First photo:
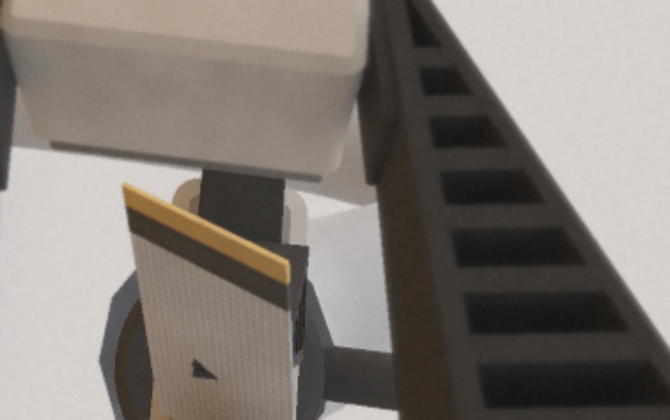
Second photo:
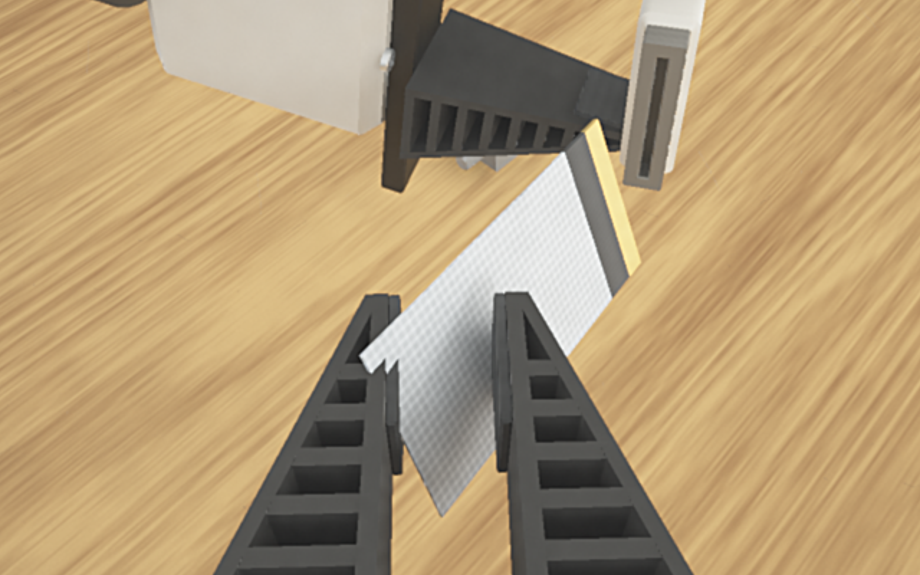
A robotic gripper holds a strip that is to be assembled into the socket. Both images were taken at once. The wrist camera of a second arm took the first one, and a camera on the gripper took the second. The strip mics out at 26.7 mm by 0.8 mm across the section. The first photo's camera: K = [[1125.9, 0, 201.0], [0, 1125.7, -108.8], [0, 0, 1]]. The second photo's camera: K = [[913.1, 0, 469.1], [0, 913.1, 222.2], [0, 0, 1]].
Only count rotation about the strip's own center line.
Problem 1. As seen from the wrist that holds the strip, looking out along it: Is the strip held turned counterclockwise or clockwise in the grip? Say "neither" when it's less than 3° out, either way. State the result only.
counterclockwise
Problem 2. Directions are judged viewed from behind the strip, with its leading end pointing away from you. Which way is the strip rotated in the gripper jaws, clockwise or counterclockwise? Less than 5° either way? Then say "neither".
counterclockwise
